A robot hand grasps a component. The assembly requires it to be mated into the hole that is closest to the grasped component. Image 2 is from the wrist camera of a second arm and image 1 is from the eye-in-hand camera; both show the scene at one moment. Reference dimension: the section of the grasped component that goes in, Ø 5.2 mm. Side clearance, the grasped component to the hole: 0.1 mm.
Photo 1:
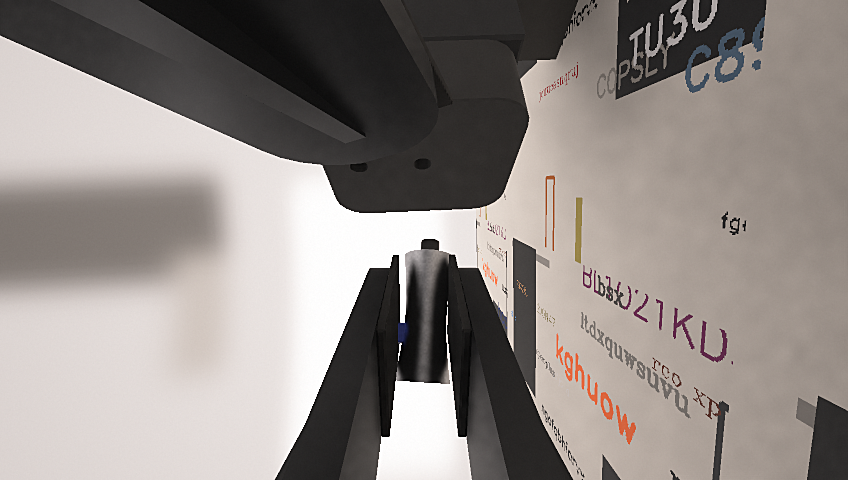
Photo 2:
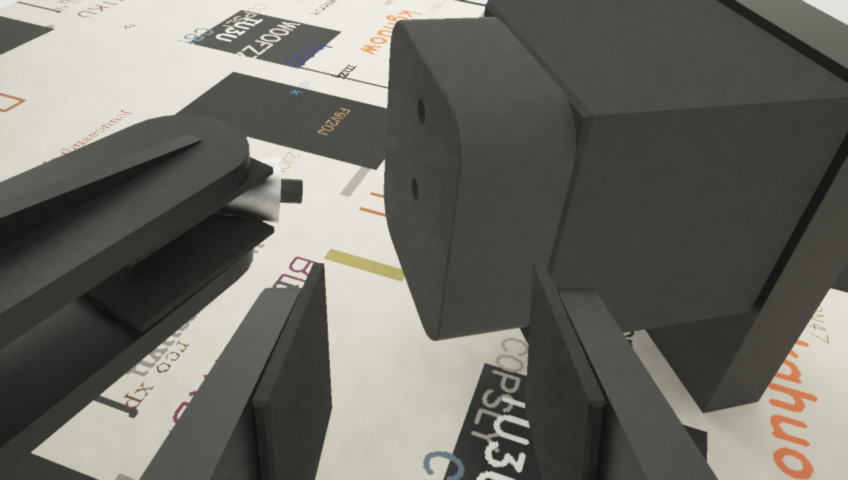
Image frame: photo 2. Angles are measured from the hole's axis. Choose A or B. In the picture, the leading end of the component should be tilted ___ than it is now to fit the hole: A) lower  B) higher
B
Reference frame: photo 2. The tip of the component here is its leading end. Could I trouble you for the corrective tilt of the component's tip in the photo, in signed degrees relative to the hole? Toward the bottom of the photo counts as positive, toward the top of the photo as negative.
-8°
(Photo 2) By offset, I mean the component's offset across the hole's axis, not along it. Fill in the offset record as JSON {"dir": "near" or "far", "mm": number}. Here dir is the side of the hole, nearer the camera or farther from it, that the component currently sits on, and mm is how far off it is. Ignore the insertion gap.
{"dir": "far", "mm": 4.4}
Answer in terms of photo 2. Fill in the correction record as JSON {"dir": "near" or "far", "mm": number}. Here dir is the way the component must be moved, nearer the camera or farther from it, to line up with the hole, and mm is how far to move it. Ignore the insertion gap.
{"dir": "near", "mm": 4.4}
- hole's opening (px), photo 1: [422, 164]
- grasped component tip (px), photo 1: [430, 241]
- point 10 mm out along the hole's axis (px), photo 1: [424, 192]
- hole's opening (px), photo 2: [414, 190]
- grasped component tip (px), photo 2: [302, 191]
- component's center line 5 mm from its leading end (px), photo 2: [277, 190]
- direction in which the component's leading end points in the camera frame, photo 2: [0.96, 0.03, 0.26]
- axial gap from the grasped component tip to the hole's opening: 23.2 mm
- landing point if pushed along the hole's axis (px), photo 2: [409, 181]
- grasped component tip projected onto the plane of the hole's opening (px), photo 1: [425, 173]
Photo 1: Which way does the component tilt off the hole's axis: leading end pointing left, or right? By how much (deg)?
right, 7 deg
